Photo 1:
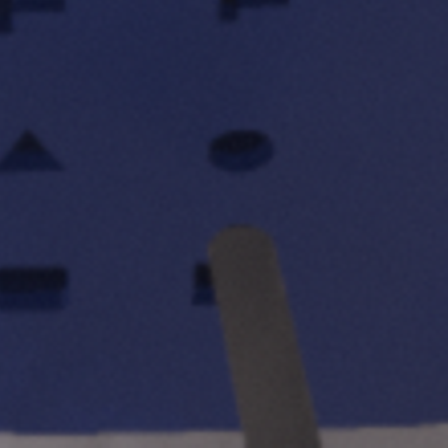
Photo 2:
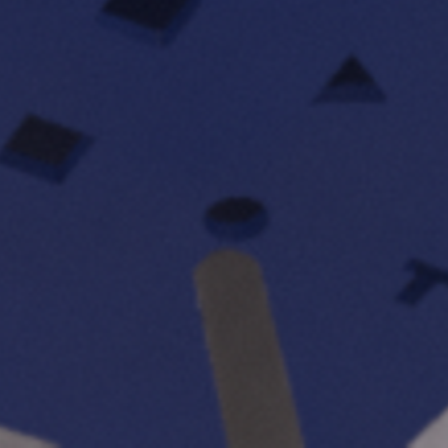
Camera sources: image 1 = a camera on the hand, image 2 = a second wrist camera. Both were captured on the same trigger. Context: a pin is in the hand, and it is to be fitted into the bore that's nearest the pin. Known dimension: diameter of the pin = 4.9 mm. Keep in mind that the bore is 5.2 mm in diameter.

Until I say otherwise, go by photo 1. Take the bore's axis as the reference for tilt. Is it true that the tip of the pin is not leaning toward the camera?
Yes

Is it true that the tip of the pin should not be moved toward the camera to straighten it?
No

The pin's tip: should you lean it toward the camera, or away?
toward

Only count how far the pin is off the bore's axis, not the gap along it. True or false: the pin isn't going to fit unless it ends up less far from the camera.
True

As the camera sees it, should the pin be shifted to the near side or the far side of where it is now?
the near side

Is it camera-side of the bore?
No.

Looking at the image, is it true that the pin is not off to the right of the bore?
Yes
